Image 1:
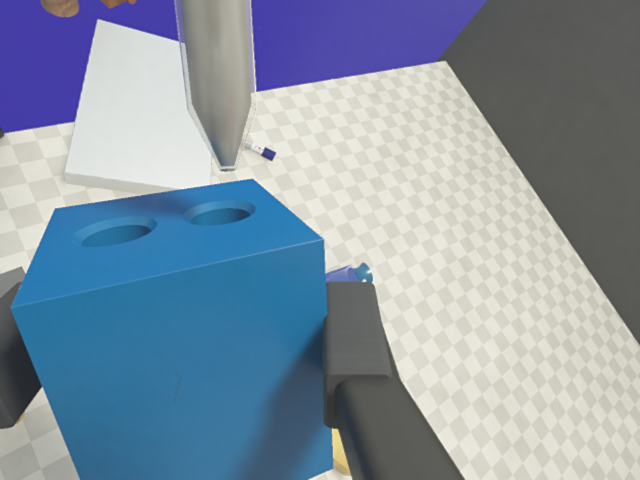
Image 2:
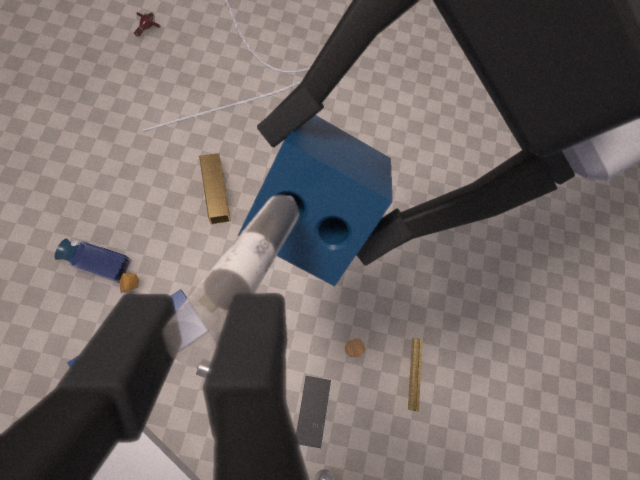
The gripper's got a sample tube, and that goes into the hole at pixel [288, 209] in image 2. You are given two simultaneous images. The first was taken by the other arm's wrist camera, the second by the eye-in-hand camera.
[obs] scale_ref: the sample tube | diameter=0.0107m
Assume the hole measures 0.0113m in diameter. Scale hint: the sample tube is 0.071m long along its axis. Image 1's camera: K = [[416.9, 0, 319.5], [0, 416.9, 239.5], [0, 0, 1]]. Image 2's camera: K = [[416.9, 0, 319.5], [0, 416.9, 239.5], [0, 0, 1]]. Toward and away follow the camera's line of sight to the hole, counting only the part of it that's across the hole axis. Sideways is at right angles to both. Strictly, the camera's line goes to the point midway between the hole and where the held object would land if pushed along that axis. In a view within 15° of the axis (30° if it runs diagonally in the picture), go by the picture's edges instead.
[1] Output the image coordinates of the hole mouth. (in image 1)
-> (219, 211)
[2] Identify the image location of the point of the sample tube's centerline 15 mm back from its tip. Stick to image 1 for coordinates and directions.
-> (219, 72)
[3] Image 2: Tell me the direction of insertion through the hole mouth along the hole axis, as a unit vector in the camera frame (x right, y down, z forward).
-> [0.14, -0.46, 0.88]
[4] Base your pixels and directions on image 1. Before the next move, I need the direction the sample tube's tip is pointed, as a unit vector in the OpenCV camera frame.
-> [0.01, 0.93, 0.37]
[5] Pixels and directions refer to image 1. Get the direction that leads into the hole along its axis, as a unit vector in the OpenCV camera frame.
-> [0.04, 0.91, 0.41]
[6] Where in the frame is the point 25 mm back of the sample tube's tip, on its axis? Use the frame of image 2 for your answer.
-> (266, 233)
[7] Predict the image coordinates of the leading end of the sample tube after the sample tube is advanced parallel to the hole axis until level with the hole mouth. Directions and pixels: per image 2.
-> (295, 189)
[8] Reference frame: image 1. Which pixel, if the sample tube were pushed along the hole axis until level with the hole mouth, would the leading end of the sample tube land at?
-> (235, 224)
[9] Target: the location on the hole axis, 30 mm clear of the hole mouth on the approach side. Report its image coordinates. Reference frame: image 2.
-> (267, 249)
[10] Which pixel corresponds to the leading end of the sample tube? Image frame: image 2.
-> (290, 200)
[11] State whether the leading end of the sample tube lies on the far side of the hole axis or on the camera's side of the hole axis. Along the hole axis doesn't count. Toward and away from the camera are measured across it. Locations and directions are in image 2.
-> Camera's side
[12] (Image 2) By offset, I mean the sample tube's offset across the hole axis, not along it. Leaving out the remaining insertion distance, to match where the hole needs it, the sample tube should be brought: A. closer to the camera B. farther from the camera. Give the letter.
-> B
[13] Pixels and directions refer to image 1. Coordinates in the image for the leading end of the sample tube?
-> (227, 170)
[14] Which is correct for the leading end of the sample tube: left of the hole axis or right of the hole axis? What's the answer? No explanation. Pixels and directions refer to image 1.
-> Right
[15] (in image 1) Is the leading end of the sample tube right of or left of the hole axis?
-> Right
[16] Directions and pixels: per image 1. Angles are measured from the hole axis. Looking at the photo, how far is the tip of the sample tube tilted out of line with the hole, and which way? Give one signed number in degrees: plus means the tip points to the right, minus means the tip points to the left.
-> -2.6°
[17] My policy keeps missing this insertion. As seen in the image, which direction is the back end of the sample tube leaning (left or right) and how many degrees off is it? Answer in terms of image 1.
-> Right, 2.6 degrees
